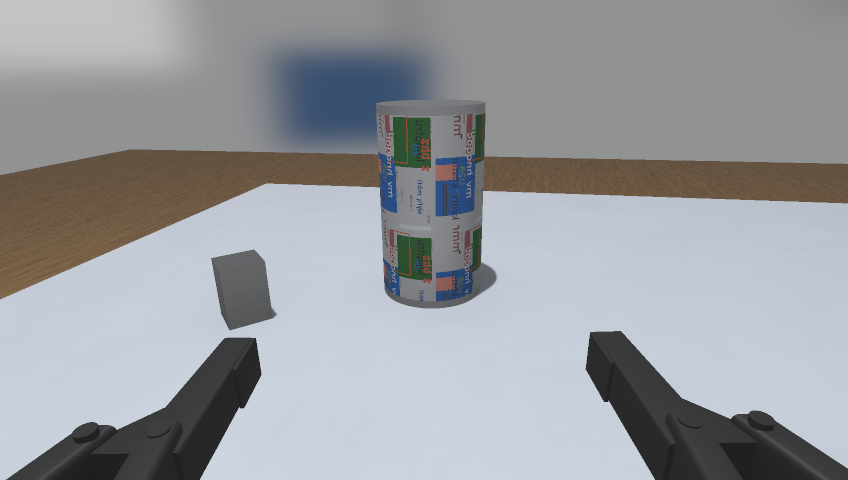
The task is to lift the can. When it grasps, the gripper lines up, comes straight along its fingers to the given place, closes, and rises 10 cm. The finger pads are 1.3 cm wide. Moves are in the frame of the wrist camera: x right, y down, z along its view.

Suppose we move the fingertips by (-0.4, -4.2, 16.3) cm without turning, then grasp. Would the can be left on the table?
No.

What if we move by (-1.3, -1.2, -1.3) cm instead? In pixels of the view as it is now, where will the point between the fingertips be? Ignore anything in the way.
(374, 319)

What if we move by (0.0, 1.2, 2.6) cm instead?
(424, 370)
